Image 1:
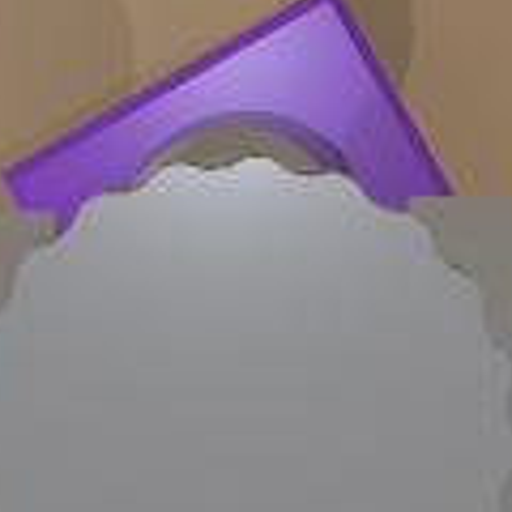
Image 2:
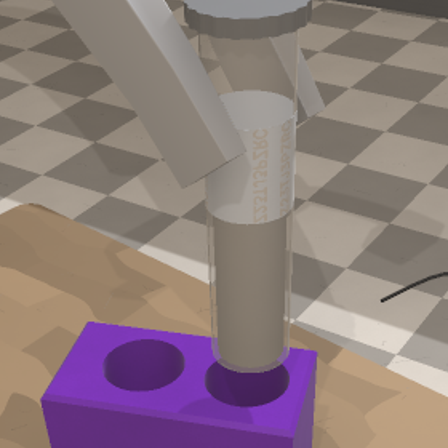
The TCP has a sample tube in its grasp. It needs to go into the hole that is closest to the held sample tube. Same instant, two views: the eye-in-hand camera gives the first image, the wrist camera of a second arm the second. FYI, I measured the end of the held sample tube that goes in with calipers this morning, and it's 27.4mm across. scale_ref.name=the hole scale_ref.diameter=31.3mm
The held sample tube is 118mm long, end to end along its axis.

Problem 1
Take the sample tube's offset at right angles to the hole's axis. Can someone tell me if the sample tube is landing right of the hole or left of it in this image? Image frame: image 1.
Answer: It's landing left of it.
